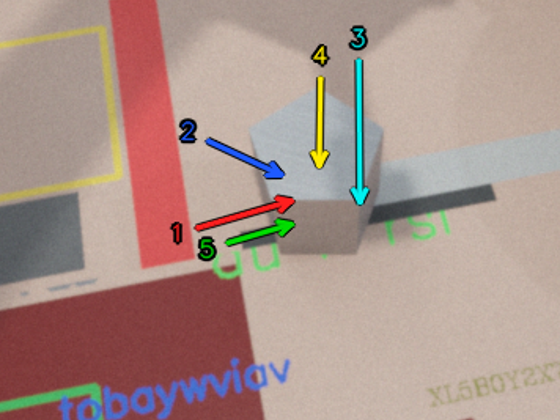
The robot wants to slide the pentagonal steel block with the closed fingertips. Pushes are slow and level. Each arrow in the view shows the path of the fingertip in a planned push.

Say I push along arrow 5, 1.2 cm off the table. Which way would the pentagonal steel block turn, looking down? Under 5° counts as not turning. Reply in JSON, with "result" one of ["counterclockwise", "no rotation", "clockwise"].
{"result": "counterclockwise"}
